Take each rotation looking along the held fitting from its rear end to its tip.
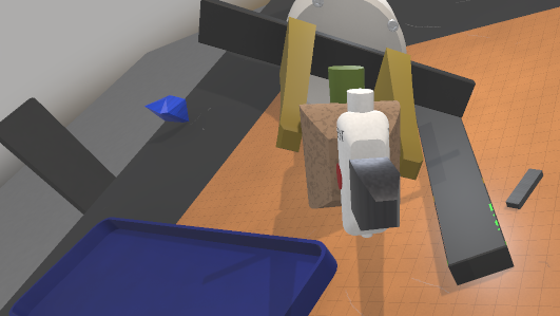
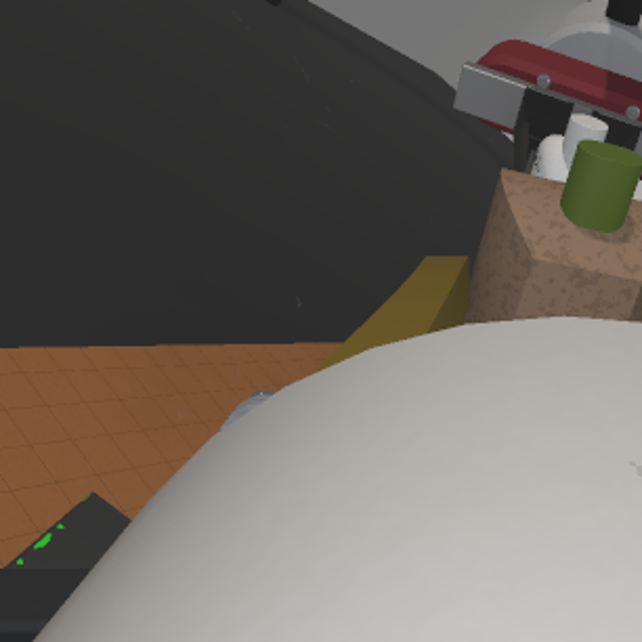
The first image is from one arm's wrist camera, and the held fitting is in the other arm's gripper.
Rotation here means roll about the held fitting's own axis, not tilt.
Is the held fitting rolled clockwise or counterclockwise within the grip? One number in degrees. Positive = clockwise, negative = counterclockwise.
16
